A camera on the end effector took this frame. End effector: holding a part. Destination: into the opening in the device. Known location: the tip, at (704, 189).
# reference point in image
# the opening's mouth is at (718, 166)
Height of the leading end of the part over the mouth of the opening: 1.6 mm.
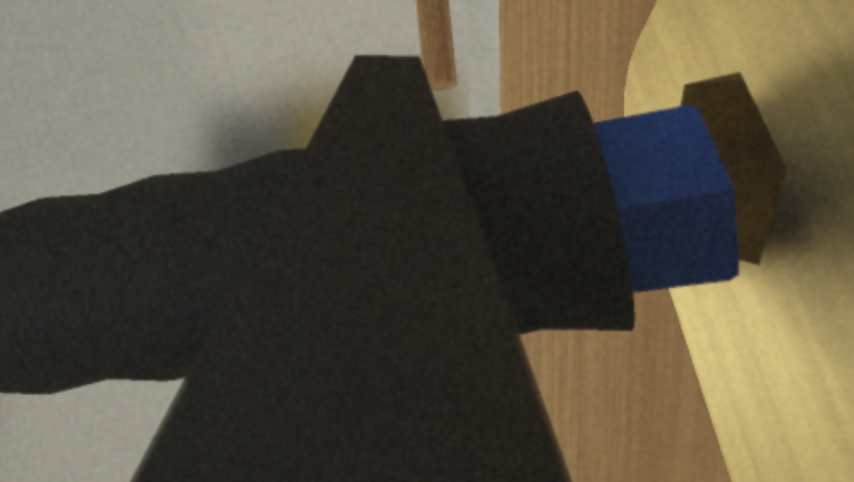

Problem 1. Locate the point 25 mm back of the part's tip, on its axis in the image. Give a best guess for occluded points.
(357, 243)
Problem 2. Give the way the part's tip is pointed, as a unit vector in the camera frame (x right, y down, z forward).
[0.95, -0.19, -0.24]
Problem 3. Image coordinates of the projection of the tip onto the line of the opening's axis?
(695, 168)
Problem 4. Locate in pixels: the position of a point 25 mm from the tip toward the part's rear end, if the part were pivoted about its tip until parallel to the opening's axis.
(341, 213)
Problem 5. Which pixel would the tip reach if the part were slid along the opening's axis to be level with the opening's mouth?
(727, 187)
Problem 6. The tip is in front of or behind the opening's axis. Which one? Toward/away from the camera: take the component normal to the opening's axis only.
In front
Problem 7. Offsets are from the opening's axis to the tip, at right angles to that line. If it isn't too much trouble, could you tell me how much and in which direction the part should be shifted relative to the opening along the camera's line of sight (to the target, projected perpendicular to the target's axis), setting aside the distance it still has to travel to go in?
1 mm away from the camera
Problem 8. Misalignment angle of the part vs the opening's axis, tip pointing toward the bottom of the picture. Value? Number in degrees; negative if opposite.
-6
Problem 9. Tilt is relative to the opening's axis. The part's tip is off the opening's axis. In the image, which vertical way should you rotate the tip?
Down
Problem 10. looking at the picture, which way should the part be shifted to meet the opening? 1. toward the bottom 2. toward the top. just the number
2
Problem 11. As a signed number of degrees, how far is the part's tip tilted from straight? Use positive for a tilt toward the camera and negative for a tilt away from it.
+13°
